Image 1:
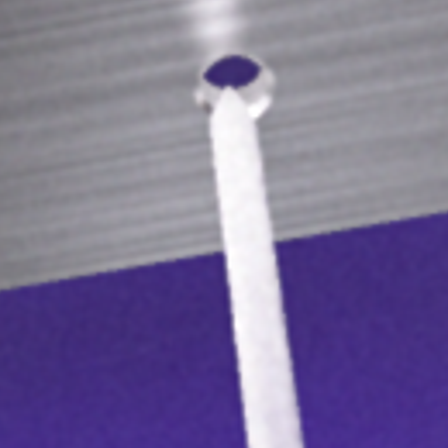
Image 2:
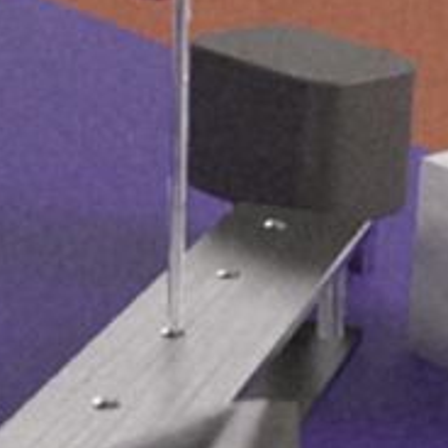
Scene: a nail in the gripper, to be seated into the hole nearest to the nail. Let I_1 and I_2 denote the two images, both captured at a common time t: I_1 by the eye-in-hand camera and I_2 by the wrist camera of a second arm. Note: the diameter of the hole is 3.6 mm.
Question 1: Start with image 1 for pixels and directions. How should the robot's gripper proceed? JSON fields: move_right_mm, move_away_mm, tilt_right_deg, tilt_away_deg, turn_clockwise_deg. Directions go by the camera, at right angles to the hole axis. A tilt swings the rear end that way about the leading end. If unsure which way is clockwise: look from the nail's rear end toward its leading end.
{"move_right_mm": 0.3, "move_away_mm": 0.1, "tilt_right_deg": 0, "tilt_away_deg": 0, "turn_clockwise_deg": 0}
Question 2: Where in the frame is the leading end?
(228, 88)
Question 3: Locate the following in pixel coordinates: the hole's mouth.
(234, 87)
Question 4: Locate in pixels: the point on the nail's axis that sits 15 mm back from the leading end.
(249, 249)
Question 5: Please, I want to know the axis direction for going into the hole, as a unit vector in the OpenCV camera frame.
[0.00, -0.54, 0.84]
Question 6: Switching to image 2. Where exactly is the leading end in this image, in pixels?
(174, 332)
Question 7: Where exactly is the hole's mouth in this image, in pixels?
(173, 333)
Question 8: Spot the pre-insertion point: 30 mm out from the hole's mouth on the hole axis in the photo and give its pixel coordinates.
(176, 152)
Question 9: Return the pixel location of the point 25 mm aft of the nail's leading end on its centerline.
(177, 182)
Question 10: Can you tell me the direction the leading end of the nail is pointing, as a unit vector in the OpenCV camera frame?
[-0.07, 0.91, 0.40]
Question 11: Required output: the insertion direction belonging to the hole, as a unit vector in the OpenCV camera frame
[-0.07, 0.91, 0.40]
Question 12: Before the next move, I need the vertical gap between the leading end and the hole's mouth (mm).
0
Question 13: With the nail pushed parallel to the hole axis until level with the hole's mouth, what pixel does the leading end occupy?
(174, 332)
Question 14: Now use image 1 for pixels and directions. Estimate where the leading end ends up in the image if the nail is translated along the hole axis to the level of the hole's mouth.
(228, 86)
